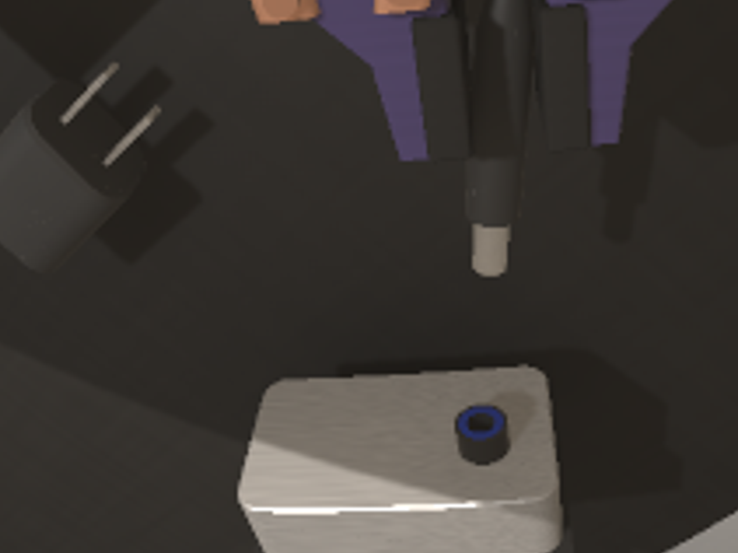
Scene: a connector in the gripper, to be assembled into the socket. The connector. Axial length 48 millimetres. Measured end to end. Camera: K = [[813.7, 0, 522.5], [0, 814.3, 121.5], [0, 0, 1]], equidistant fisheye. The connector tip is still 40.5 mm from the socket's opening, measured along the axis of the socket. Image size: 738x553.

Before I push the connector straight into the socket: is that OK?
Not yet. Tilt the connector's tail end 8° left, pivoting on its leading end. Move the connector 5.0 mm left and 4.6 mm to the far side. Then push it straight in.

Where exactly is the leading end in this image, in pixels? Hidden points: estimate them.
[489, 269]

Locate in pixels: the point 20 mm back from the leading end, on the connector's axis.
[496, 162]

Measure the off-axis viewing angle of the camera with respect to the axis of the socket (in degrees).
44

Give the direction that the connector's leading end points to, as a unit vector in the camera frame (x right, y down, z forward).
[-0.08, 0.90, 0.42]

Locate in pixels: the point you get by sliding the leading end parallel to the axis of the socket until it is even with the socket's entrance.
[508, 436]

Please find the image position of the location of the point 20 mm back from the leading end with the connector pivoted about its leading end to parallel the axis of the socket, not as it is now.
[477, 163]
